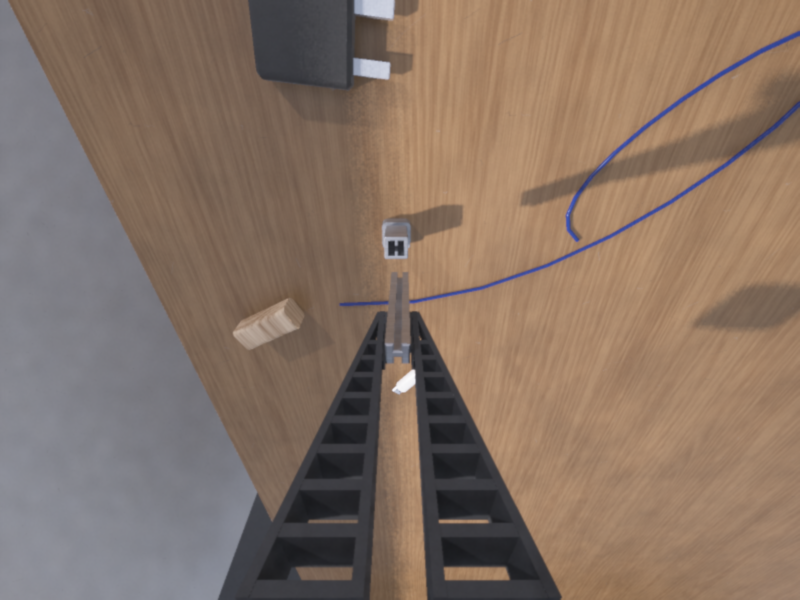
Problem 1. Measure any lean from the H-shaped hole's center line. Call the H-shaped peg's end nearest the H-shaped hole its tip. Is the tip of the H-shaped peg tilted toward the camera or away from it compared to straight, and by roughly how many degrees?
Away from the camera, 3°
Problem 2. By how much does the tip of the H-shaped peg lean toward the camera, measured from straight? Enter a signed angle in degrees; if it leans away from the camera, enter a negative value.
-3°
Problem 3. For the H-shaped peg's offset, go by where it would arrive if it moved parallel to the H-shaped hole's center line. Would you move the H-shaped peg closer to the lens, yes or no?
Yes
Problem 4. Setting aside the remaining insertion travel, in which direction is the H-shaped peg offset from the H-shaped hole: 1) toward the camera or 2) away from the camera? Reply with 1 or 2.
2
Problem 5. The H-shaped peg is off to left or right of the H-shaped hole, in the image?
Right
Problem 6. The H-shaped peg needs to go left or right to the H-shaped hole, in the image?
Left
